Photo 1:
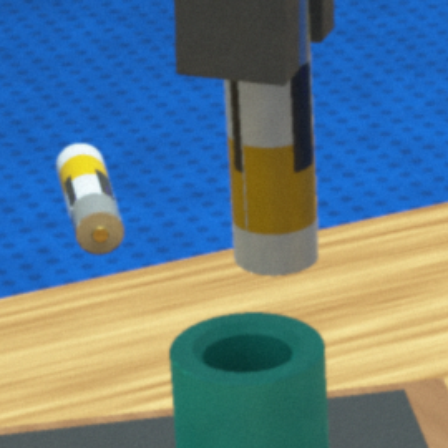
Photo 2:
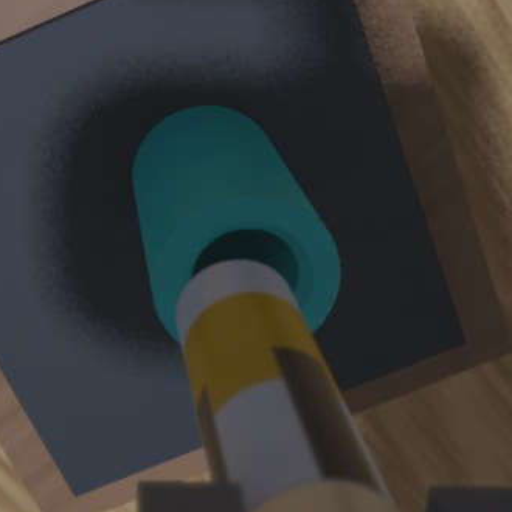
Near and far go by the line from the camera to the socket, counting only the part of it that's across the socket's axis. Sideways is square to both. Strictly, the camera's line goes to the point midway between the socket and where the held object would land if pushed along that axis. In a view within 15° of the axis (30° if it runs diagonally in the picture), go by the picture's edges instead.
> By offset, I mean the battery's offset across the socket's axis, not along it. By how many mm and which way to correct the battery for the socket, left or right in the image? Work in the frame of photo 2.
2.8 mm right

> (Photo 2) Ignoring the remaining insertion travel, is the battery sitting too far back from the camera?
No.

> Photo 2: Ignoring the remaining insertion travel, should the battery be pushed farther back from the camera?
Yes.
